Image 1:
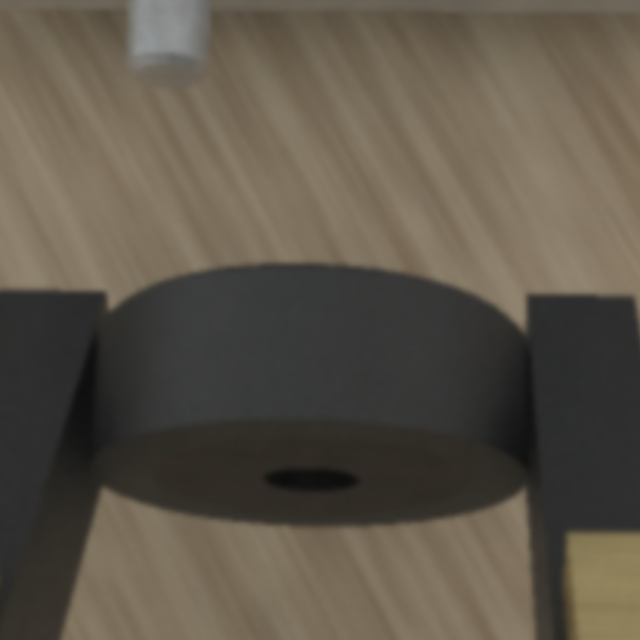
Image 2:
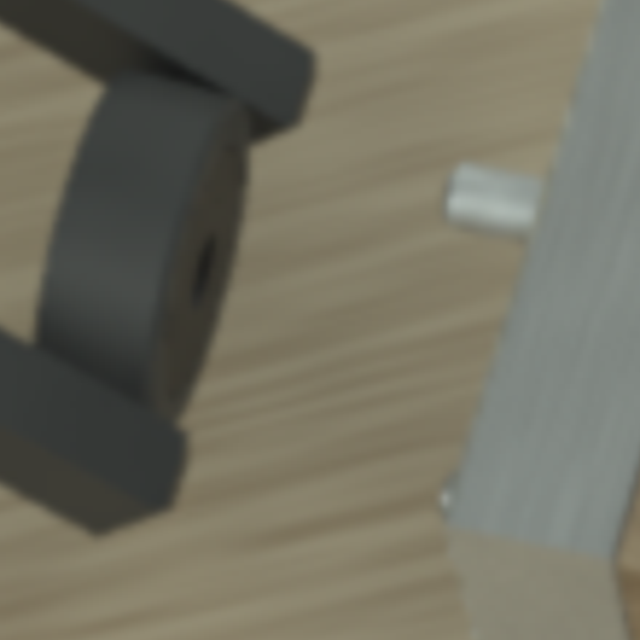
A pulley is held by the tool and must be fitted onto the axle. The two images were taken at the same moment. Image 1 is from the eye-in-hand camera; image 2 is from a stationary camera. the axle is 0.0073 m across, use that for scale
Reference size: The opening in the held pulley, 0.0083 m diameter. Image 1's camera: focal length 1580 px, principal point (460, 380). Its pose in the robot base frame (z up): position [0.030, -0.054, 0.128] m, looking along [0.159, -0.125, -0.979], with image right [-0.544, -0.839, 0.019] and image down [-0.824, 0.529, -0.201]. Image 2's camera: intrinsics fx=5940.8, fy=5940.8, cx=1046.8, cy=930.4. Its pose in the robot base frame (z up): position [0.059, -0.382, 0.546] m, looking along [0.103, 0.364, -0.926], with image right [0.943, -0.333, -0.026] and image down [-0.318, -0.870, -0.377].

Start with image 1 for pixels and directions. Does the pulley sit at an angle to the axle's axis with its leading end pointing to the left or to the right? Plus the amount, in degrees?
Right, 1°
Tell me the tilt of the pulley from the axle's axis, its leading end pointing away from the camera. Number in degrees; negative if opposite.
6
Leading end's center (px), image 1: (315, 338)
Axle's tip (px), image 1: (167, 76)
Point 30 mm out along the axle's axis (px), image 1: (154, 403)
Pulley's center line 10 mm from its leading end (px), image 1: (312, 447)
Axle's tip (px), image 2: (450, 194)
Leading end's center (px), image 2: (203, 271)
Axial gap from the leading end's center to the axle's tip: 24 mm
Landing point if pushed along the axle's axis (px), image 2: (418, 315)
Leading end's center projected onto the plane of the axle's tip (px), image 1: (320, 86)
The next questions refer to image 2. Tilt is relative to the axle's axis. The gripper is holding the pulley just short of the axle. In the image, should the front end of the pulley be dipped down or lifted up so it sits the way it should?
up
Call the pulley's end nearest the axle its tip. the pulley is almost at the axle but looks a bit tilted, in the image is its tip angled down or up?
its tip is angled down.
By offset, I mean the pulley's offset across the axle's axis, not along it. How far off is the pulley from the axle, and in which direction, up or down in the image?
13 mm down
